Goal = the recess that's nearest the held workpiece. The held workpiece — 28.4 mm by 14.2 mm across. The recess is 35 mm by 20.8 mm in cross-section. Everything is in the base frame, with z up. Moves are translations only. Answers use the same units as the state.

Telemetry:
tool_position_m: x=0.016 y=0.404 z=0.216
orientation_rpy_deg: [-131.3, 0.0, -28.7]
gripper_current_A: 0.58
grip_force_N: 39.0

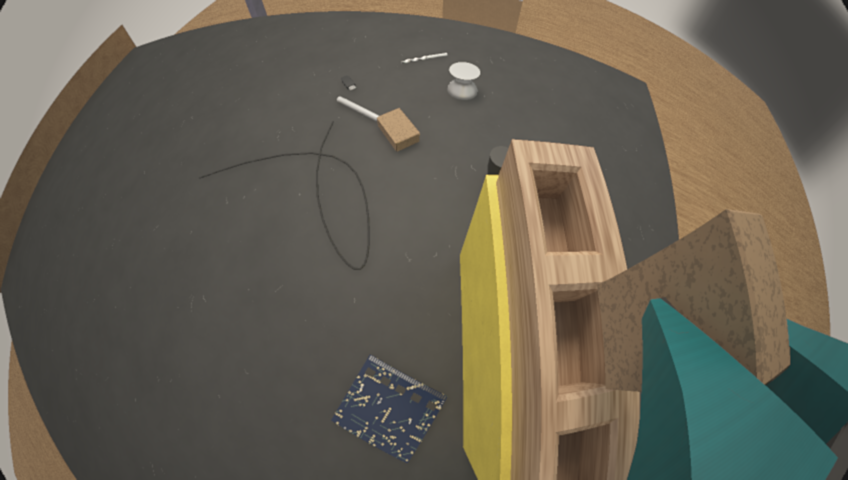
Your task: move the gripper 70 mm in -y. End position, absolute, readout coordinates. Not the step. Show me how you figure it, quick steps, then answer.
Now at x=0.016 y=0.404 z=0.216
Move by x=0.000 y=-0.070 z=0.000
x: 0.016 + 0.000 = 0.016
y: 0.404 - 0.070 = 0.334
z: 0.216 + 0.000 = 0.216
Final answer: x=0.016 y=0.334 z=0.216
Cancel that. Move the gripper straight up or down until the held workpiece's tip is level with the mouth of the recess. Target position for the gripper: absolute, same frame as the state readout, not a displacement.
x=0.016 y=0.404 z=0.196
